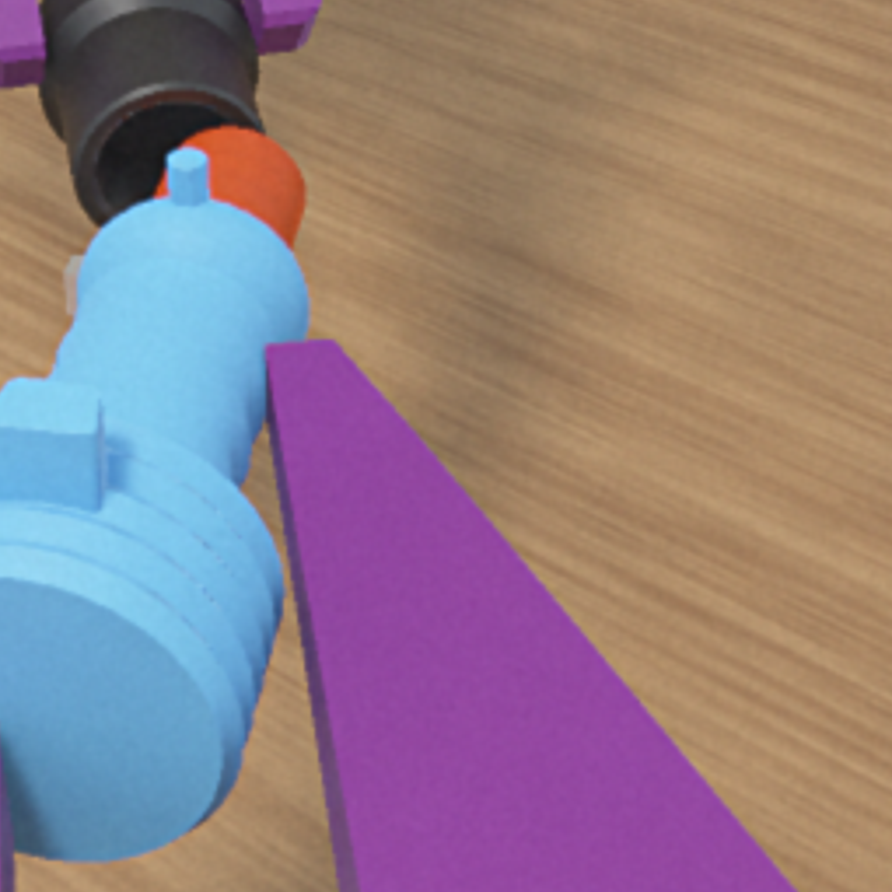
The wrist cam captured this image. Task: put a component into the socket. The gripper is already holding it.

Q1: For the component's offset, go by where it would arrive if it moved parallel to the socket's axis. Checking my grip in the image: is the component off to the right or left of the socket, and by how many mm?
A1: Right, 4.8 mm
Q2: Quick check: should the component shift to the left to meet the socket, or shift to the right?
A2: It should shift to the left.
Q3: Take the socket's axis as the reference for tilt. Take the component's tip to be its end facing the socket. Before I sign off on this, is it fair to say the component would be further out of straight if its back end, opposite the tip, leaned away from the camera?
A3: No
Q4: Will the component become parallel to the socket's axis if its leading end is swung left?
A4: Yes
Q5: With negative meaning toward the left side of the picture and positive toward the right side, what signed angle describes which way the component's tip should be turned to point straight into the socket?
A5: -20°
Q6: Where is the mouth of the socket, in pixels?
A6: (171, 170)
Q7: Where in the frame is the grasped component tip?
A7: (237, 186)
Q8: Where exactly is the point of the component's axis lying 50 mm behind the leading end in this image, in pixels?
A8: (81, 593)
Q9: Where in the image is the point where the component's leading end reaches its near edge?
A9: (224, 128)
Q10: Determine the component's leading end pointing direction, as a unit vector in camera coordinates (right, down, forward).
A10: [0.28, -0.55, 0.79]
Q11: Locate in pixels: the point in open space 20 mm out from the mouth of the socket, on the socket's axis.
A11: (208, 317)
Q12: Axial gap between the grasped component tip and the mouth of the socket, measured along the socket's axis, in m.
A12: 0.0030 m
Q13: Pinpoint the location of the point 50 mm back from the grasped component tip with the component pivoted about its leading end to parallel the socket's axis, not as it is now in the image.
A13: (363, 626)
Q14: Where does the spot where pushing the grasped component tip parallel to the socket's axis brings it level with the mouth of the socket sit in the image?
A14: (231, 166)
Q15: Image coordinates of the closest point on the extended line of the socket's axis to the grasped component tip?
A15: (177, 191)
